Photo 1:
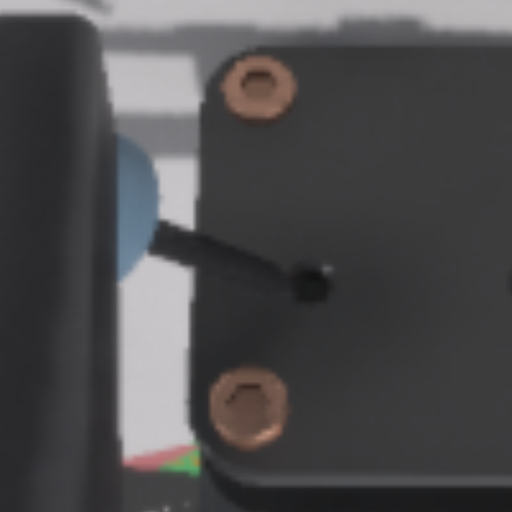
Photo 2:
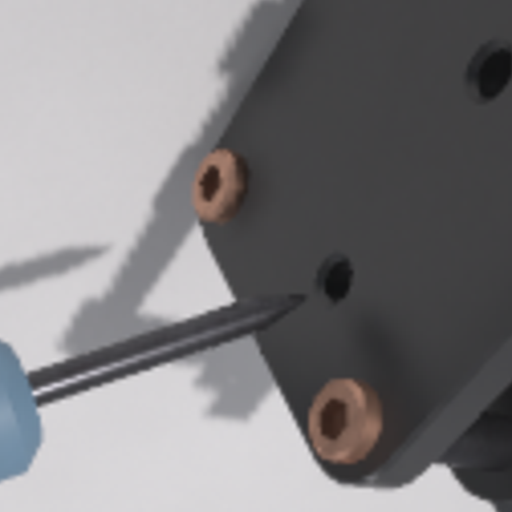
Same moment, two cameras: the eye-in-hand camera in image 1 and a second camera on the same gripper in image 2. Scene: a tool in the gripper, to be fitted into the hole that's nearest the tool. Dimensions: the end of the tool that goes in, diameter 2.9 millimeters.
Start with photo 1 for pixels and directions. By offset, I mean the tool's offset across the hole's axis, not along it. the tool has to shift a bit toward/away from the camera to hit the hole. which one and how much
away, 1.2 mm

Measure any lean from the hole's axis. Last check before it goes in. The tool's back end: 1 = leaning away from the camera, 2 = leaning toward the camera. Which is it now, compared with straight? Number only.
2

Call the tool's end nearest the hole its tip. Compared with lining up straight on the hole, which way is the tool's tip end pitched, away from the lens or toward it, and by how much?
Away from the lens, 3°

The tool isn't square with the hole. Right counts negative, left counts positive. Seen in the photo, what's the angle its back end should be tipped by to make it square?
-31°

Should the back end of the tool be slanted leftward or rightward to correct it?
It should be slanted rightward.

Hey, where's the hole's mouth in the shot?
(310, 283)

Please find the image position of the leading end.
(295, 287)

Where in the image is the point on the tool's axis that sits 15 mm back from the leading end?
(188, 248)

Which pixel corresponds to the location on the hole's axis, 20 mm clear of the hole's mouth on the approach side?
(302, 190)

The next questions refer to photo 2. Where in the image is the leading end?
(306, 297)

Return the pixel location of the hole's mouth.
(333, 280)

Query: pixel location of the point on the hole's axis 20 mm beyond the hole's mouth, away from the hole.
(123, 231)

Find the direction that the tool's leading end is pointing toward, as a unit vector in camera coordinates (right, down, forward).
[0.93, -0.34, 0.16]

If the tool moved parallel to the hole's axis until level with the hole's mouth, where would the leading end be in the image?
(331, 302)

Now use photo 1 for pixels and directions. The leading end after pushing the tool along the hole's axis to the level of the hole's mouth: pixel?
(296, 298)
